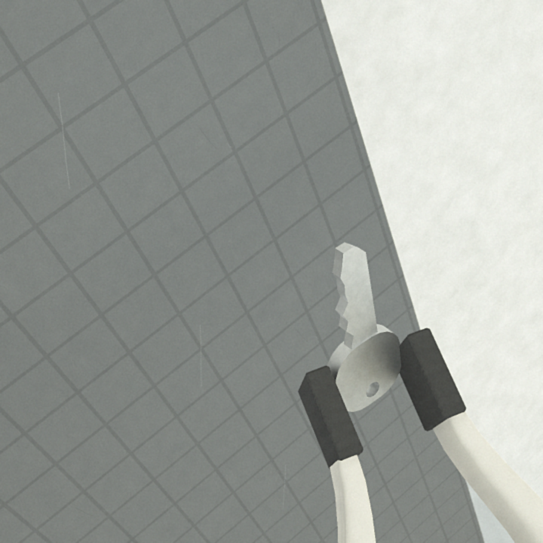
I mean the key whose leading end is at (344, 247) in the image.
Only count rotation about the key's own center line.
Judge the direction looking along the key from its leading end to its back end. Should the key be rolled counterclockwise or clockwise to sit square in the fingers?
Clockwise
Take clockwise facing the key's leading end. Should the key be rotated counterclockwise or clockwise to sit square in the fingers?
Clockwise
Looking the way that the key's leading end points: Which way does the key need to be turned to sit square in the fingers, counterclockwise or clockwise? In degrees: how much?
16° counterclockwise
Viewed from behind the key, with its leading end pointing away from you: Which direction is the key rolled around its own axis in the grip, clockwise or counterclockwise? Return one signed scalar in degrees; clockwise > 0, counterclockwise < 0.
16
